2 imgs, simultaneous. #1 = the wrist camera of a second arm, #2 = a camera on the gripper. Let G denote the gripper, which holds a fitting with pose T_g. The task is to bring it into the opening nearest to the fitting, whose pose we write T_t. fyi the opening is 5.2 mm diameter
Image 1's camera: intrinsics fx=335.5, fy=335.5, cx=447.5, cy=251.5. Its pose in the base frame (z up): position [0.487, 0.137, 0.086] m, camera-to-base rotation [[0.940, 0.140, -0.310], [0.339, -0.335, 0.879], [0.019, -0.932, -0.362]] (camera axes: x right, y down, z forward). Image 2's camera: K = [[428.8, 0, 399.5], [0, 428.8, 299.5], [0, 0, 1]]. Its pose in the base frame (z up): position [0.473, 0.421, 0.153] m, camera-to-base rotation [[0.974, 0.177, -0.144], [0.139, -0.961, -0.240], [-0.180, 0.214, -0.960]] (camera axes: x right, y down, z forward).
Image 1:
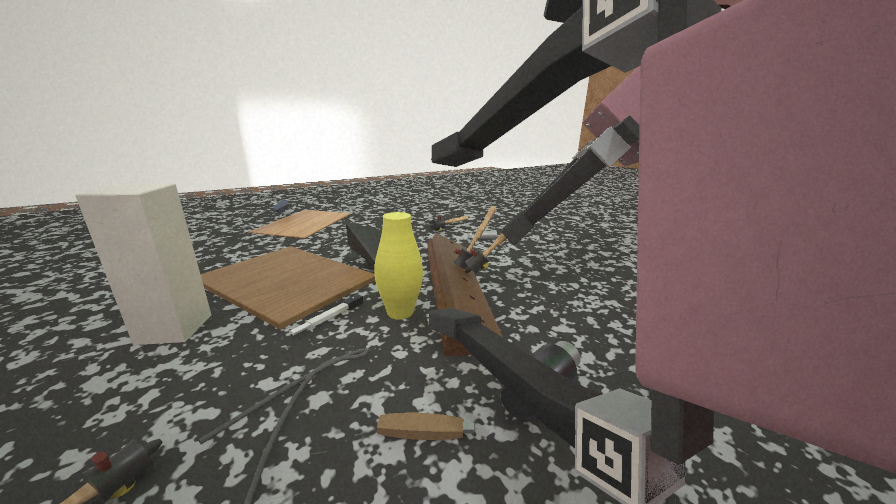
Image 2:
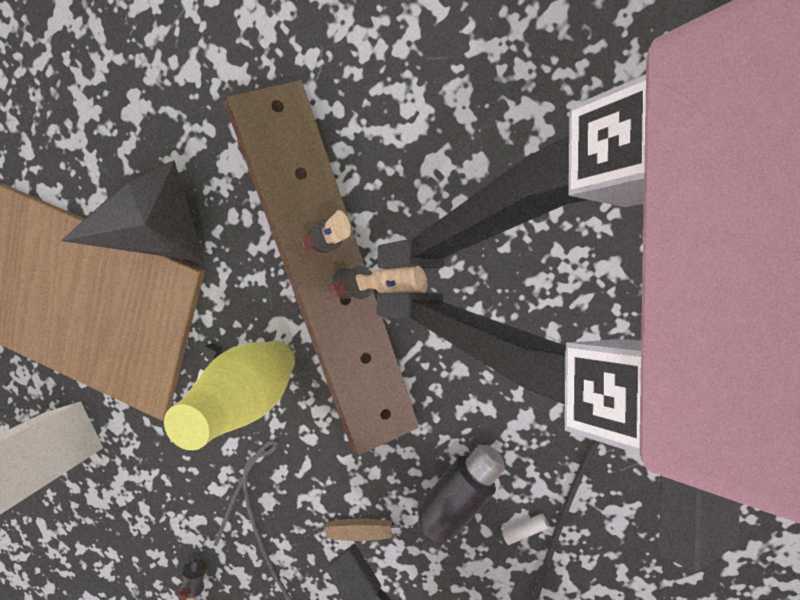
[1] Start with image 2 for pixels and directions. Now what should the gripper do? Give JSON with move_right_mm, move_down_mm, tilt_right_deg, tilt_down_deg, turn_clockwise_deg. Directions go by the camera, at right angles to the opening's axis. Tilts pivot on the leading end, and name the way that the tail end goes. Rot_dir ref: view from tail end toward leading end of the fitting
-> {"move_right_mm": 3.0, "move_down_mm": 7.4, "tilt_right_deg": -16, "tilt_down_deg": 3, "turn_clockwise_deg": 0}
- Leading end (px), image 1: (465, 272)
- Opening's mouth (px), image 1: (465, 279)
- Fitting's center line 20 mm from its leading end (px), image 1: (483, 255)
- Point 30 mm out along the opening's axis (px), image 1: (484, 248)
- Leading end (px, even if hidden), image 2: (339, 283)
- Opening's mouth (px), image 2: (345, 299)
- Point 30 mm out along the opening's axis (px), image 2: (356, 304)
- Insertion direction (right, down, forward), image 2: [-0.27, -0.06, 0.96]
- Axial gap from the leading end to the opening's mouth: 2.8 mm
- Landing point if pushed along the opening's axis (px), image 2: (338, 283)
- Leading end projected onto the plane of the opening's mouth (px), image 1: (463, 275)
